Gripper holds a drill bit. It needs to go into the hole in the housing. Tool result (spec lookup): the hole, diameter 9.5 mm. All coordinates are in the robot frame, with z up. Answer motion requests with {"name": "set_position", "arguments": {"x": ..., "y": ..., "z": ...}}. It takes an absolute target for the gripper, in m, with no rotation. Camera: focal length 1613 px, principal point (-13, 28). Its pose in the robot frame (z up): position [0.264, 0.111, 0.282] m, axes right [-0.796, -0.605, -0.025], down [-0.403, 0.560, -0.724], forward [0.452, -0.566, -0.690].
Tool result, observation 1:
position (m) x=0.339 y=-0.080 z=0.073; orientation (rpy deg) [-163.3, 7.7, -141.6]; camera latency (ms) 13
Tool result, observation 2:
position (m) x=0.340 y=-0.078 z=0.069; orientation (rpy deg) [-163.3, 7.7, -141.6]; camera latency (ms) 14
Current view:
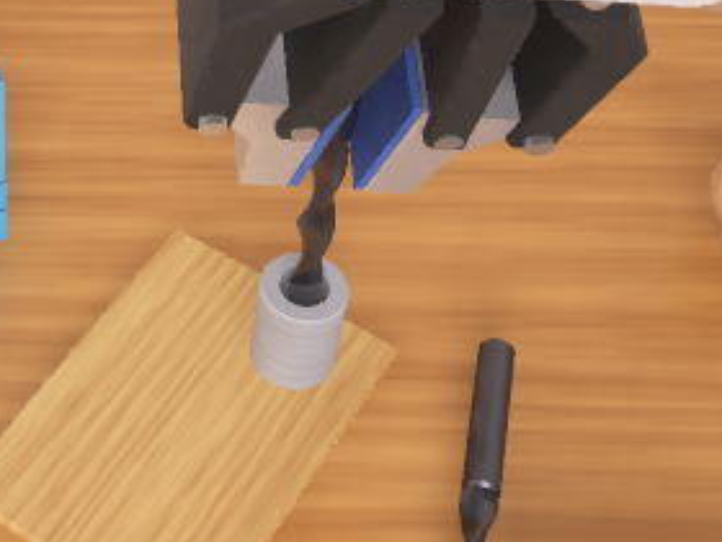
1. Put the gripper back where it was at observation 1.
{"name": "set_position", "arguments": {"x": 0.339, "y": -0.080, "z": 0.073}}
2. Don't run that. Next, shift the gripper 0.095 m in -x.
{"name": "set_position", "arguments": {"x": 0.245, "y": -0.078, "z": 0.069}}
